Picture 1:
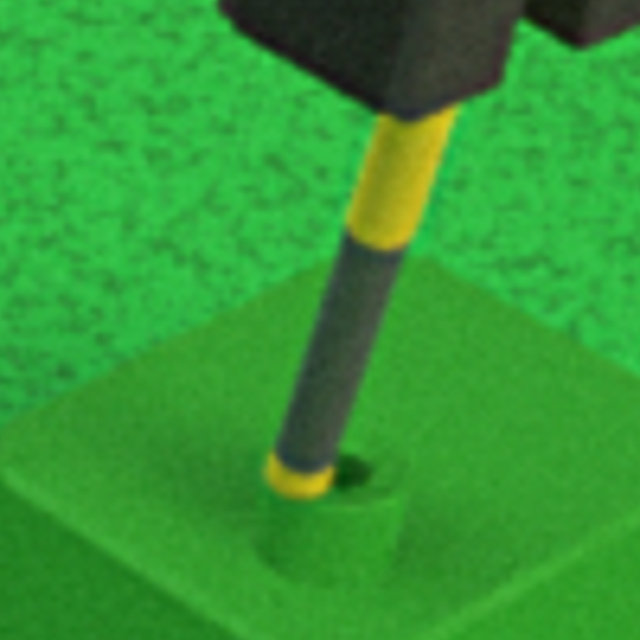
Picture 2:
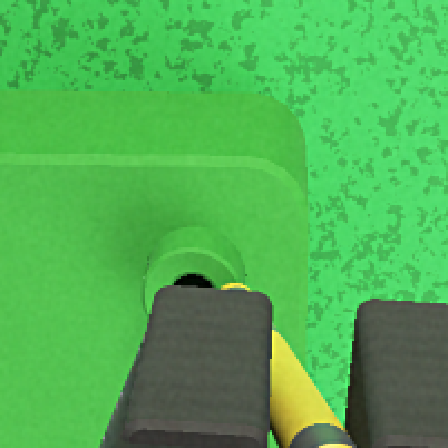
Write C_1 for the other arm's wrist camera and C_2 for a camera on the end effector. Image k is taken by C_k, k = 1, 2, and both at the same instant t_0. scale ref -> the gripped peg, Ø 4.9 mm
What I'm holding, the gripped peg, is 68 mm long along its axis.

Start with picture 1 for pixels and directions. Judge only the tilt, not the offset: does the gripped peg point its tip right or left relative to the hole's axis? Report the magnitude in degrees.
Left, 5°
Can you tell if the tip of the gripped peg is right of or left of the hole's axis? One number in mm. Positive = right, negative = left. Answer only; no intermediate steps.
-3.0
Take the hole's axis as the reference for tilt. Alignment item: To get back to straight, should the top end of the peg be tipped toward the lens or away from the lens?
The top end should be tipped 13° away from the lens.
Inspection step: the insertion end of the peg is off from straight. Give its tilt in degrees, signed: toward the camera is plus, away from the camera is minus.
-13°
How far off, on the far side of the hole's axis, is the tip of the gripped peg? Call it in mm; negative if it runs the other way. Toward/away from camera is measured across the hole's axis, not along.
-3.5
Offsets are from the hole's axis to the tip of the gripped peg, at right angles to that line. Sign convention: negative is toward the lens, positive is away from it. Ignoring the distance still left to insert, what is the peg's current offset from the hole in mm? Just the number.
-3.5
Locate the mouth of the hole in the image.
(339, 465)
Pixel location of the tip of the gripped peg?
(296, 478)
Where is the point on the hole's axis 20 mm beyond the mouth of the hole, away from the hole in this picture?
(389, 240)
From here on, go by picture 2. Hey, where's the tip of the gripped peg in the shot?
(233, 303)
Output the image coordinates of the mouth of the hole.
(192, 298)
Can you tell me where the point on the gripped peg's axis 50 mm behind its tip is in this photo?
(297, 414)
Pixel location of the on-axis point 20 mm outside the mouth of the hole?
(180, 370)
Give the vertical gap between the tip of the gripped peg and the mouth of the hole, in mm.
0.6 mm
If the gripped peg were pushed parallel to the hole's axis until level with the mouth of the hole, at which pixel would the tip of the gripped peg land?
(234, 302)
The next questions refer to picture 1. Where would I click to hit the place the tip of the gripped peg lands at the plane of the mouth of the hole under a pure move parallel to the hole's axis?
(294, 484)
